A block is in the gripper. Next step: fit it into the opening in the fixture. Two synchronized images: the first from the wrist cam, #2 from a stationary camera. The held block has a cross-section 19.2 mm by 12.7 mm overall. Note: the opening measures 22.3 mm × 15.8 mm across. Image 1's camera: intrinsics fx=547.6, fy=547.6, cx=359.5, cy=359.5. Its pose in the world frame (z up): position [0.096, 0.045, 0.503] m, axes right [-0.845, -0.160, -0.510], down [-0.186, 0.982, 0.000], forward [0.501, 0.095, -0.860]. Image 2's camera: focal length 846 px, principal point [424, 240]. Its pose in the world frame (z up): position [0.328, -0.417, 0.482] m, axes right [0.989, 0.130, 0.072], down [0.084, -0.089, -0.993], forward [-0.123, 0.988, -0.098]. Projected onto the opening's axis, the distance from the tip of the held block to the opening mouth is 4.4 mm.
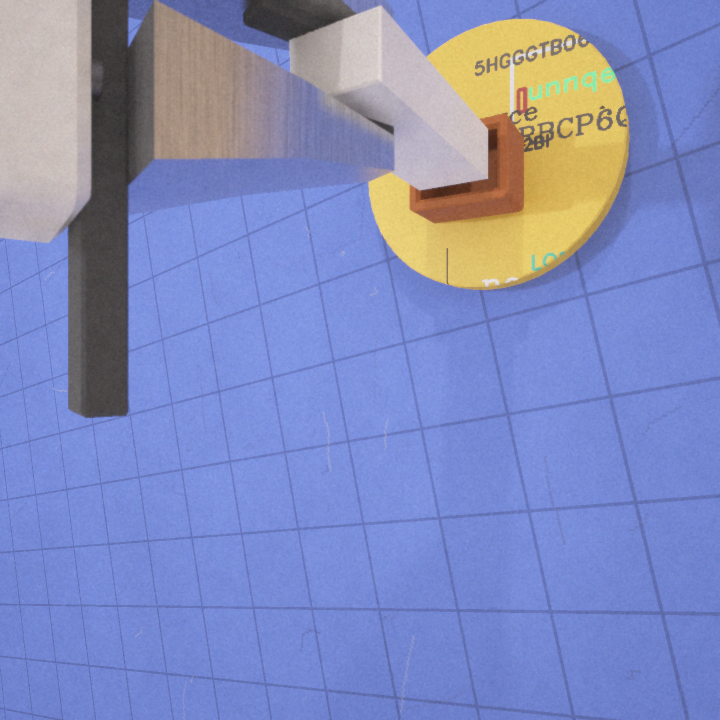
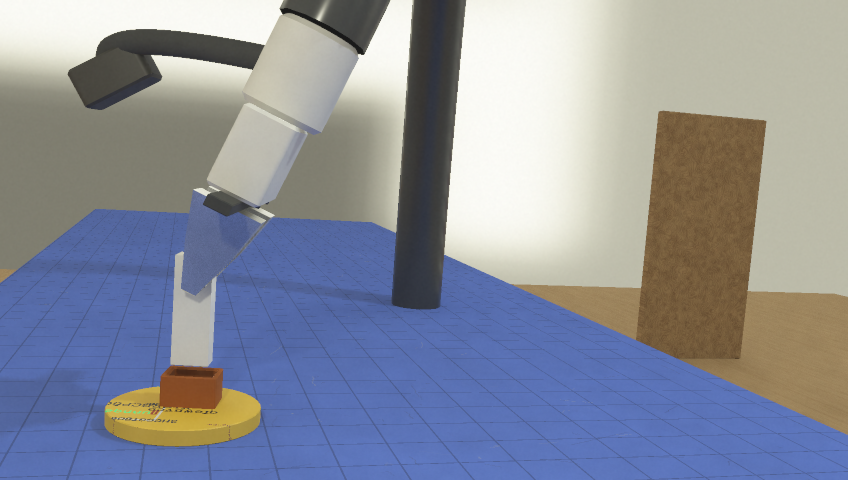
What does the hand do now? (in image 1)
It's lined up and straight, so push it straight in.
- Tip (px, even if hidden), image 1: [453, 161]
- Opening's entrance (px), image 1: [456, 164]
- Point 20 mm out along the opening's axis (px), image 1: [426, 139]
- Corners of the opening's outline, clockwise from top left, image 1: [418, 143], [496, 126], [496, 186], [418, 199]
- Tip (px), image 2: [191, 363]
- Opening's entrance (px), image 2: [192, 372]
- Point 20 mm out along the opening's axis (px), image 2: [194, 334]
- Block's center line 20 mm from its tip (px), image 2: [193, 326]
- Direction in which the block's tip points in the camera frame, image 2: [-0.07, 0.99, 0.09]
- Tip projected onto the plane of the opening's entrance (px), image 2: [191, 371]
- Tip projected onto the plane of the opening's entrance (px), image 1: [459, 166]

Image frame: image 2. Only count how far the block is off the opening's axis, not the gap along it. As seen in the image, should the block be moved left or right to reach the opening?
Right
